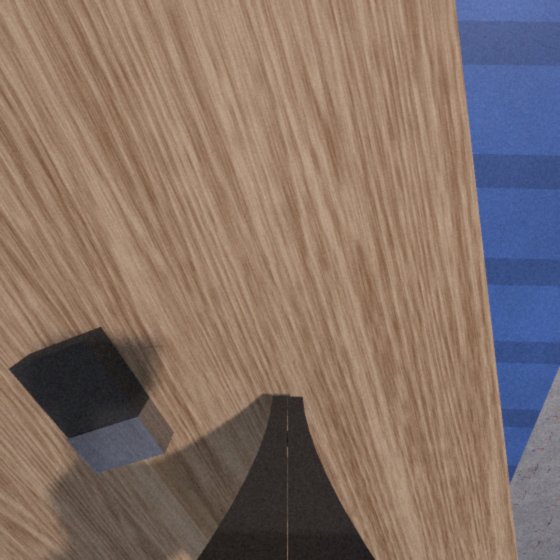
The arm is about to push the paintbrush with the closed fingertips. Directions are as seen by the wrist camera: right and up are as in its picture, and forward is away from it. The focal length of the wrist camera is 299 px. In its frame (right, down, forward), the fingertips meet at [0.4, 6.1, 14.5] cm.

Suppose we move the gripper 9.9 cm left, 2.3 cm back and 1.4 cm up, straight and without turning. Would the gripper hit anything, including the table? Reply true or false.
false

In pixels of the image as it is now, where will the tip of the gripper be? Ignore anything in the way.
[47, 393]
